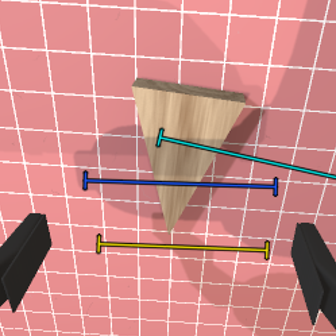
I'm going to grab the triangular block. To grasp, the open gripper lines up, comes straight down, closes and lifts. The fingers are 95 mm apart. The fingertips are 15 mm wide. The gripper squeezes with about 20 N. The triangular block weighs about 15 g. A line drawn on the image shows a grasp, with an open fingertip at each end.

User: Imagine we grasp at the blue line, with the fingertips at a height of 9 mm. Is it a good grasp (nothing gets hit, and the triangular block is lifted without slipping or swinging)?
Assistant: Yes.
